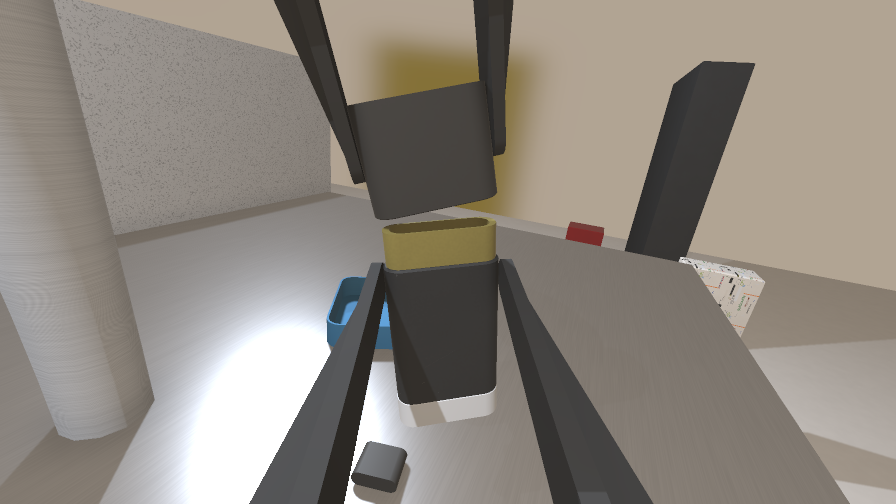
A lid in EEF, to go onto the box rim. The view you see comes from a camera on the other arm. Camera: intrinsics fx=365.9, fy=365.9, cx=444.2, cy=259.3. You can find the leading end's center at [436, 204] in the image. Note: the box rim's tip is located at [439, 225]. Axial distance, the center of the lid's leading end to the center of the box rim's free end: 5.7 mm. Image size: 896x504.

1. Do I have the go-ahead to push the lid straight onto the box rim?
No. Tilt the lid's back end 7 deg right, pivoting on its leading end. Shift the lid 0.7 mm right and 3.4 mm towards the camera. Then guide it straight on.

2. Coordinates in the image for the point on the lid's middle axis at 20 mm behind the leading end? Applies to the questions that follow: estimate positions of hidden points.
[423, 135]

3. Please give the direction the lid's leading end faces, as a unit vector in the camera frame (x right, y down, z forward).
[0.17, 0.90, 0.40]

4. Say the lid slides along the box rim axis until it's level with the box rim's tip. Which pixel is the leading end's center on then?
[437, 221]
